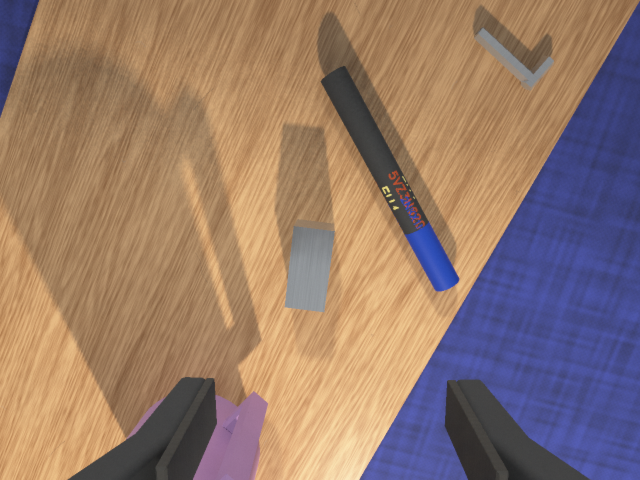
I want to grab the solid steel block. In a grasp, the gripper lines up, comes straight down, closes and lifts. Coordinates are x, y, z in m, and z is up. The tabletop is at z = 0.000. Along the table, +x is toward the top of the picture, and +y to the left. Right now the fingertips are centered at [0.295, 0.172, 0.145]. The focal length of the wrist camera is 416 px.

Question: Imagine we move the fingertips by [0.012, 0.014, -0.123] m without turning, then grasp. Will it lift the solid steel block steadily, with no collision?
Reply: Yes
